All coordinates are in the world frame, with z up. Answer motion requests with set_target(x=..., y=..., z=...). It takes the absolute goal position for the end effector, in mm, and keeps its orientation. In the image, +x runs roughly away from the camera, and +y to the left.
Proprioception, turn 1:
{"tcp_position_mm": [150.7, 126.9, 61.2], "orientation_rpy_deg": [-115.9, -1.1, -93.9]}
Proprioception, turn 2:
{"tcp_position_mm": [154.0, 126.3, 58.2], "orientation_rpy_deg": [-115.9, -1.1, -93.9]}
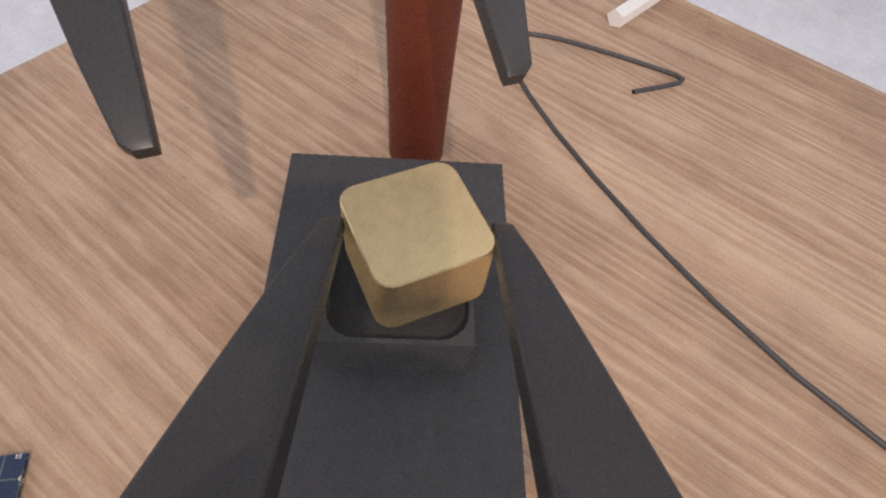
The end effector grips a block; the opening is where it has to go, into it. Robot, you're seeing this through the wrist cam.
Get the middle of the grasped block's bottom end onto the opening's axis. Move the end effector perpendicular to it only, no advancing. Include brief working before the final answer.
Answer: Now at [154.0, 126.3, 58.2]
Move by [-3.0, 4.5, 0.0]
x: 154.0 - 3.0 = 151.0
y: 126.3 + 4.5 = 130.8
z: 58.2 + 0.0 = 58.2
So: set_target(x=151.0, y=130.8, z=58.2)
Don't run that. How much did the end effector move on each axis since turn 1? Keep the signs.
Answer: [3.3, -0.6, -3.0]
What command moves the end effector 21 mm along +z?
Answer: set_target(x=154.0, y=126.3, z=79.2)
